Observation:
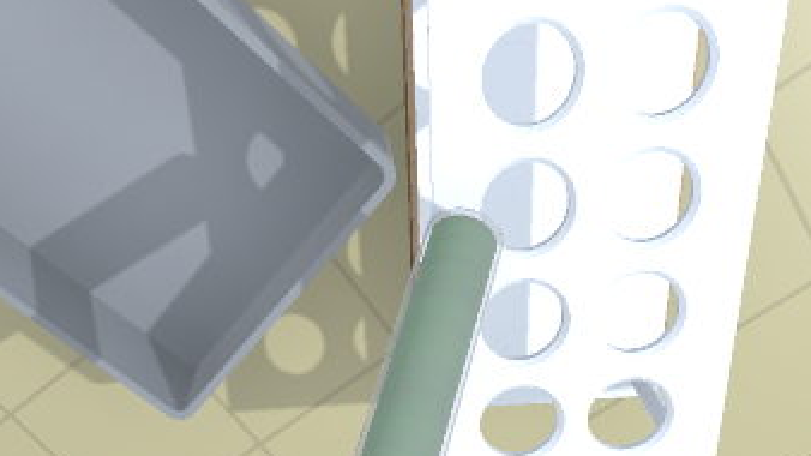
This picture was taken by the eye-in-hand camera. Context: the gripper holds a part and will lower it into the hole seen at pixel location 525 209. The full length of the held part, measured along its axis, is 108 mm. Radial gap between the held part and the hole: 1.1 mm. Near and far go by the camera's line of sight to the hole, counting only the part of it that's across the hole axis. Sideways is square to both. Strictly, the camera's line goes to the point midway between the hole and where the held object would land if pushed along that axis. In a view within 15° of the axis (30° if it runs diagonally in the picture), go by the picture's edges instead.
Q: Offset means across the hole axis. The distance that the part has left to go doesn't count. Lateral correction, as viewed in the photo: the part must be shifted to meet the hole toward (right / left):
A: Right
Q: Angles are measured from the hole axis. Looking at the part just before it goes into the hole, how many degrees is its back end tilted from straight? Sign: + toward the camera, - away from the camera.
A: -21°
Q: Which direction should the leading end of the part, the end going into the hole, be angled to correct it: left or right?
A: left
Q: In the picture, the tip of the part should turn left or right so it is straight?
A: left
